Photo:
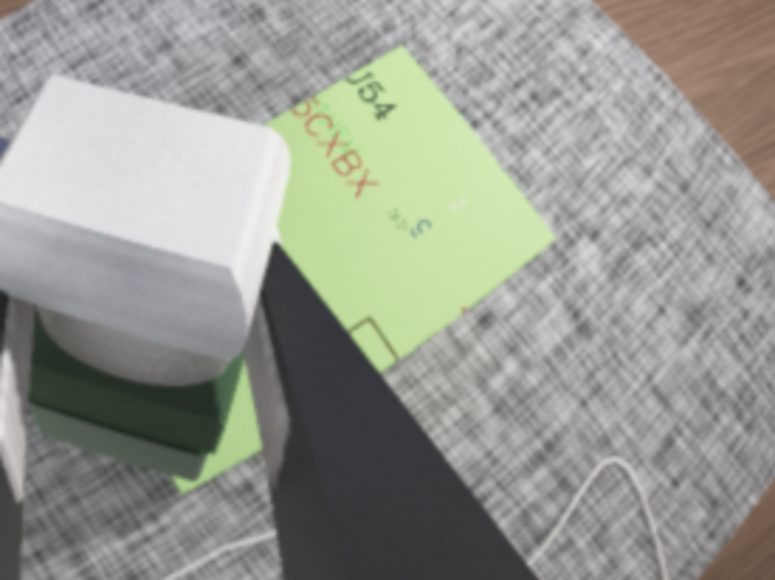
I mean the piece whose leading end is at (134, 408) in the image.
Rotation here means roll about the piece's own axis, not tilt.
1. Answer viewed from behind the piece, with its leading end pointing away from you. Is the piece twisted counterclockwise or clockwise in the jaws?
clockwise
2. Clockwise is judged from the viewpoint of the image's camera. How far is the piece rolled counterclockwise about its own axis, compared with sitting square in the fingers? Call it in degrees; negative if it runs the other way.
-21.0
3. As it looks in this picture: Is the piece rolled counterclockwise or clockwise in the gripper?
clockwise
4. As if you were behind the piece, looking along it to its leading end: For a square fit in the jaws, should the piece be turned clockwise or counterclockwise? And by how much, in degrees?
counterclockwise, 21.0°
